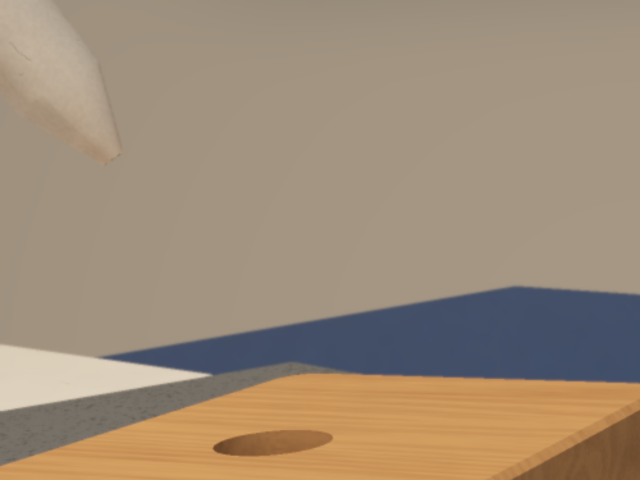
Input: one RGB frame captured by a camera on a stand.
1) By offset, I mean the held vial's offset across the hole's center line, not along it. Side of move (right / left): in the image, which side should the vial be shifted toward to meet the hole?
Right
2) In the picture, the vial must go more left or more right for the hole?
More right
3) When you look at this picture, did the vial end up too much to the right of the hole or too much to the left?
left
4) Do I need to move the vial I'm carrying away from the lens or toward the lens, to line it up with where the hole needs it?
I need to move it toward the lens.
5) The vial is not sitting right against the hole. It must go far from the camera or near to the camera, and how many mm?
Near to the camera, by 24.4 mm.
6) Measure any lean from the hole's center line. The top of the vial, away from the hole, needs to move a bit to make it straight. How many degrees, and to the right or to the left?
32° to the right
